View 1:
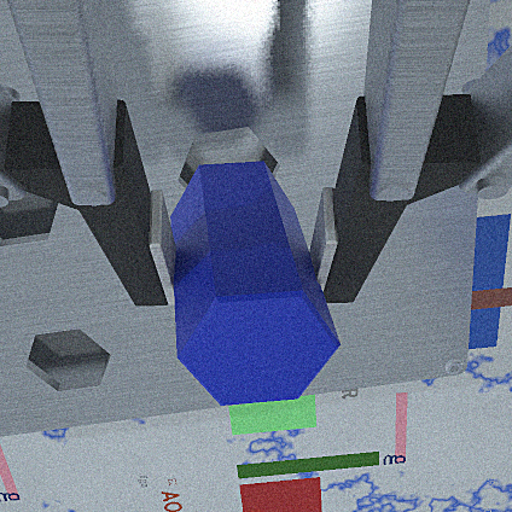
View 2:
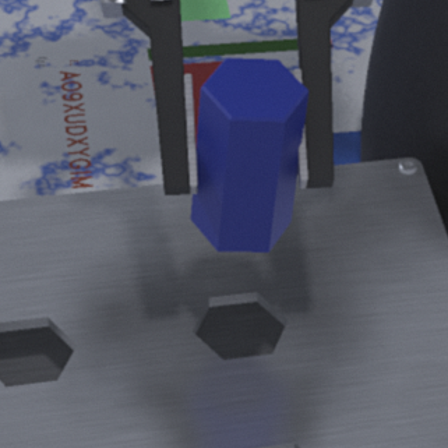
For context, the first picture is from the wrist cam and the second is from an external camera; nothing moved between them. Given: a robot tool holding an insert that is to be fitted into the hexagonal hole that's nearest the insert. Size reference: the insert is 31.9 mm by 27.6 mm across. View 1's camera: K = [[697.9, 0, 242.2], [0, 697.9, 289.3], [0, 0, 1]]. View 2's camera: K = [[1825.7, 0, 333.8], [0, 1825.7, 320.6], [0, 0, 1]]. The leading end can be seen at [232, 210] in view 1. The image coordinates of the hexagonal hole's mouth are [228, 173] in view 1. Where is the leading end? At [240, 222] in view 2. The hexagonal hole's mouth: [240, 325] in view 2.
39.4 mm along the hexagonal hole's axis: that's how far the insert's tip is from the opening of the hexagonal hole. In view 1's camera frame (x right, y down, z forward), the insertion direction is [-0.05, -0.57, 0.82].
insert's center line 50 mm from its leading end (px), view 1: [256, 333]
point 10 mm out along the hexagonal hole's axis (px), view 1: [229, 187]
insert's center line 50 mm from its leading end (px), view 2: [253, 103]
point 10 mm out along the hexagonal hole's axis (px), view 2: [240, 304]
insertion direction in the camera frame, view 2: [-0.05, 0.67, 0.74]
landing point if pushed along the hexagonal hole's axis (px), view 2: [239, 307]
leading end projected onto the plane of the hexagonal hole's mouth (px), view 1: [227, 148]
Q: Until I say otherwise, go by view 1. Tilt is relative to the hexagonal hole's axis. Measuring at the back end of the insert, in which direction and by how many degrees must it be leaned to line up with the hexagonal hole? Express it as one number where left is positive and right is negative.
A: +3.4°
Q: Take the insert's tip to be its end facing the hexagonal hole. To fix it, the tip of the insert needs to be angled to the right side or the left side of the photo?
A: It needs to be angled to the right side.
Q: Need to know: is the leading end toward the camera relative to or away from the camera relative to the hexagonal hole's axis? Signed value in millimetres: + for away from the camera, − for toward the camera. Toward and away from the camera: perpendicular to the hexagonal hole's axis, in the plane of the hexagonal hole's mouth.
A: -8.3
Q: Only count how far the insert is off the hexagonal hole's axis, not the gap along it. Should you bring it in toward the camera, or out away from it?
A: Out away from it
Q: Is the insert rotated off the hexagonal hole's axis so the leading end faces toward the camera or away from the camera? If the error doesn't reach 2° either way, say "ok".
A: ok
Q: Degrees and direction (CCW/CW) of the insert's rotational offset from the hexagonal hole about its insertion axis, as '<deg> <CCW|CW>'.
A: 7.2 CW
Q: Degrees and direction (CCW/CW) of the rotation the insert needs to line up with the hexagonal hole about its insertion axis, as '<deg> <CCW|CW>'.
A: 7.2 CCW
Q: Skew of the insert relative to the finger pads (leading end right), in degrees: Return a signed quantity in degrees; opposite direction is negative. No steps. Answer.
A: -5.7
